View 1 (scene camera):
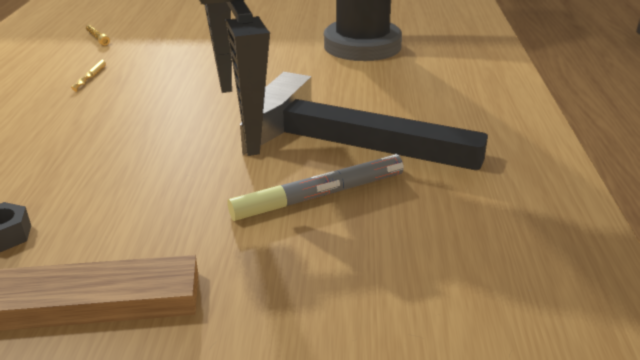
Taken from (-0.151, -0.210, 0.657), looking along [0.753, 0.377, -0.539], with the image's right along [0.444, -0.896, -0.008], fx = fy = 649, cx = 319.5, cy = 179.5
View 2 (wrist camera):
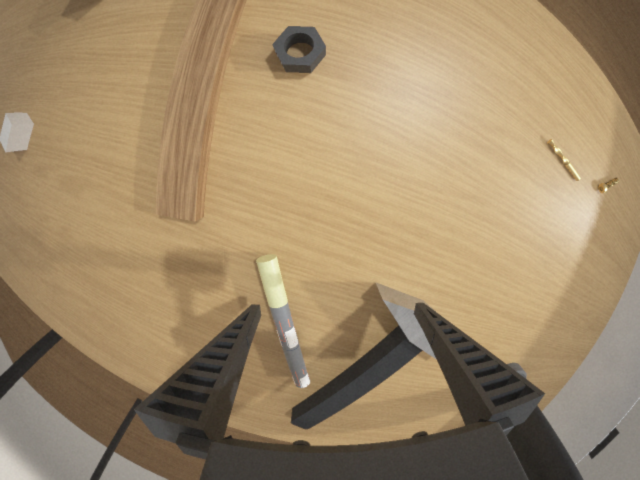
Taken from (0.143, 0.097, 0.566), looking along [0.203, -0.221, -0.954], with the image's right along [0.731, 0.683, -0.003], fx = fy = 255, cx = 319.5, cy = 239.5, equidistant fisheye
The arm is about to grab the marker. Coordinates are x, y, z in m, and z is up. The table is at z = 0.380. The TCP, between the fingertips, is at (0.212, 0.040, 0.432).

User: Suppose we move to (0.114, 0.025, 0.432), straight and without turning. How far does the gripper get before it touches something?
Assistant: All the way

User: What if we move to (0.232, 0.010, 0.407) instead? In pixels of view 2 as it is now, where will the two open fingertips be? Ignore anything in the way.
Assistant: (265, 329) and (391, 329)

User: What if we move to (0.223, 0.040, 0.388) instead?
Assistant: (282, 288) and (405, 287)

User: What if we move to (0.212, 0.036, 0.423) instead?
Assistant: (260, 306) and (406, 305)

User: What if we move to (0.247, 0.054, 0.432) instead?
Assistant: (315, 327) and (455, 319)

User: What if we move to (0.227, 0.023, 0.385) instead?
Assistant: (274, 302) and (392, 301)
